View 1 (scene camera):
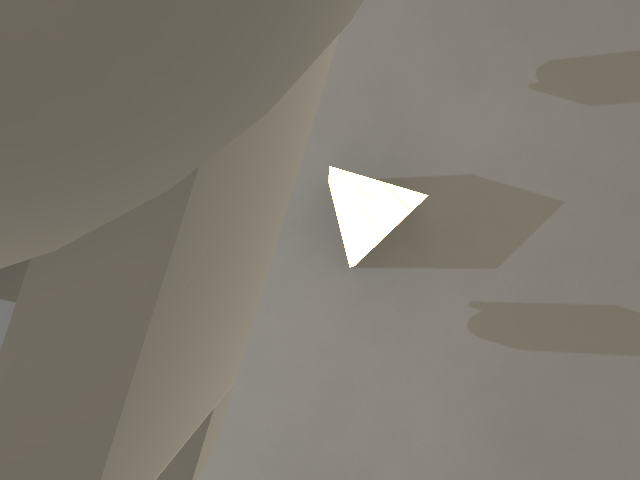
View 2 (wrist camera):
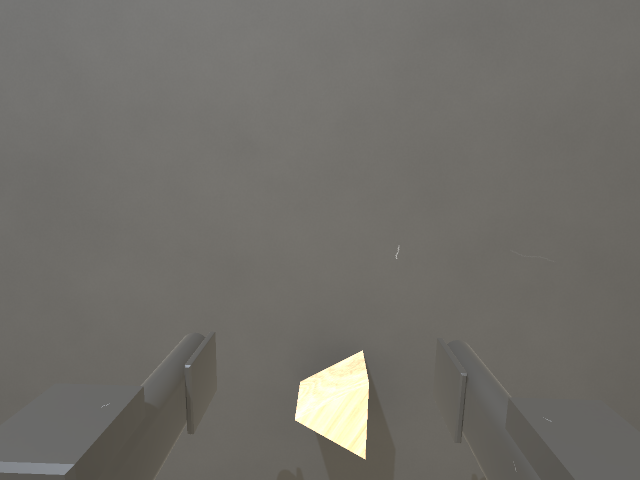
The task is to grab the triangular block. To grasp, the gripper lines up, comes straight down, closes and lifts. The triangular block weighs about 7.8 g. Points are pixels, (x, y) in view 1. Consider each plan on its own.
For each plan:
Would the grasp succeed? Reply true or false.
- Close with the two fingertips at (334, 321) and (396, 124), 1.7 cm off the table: true
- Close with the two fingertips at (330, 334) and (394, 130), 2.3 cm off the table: true
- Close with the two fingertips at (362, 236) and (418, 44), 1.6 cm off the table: false
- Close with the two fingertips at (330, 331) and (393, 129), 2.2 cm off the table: true
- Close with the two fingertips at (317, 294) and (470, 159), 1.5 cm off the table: true
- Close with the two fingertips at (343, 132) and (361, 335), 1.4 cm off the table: true
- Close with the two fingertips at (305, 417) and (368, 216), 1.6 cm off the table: false
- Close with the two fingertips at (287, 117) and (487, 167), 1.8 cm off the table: false
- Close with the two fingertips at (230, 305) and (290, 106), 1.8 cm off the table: false
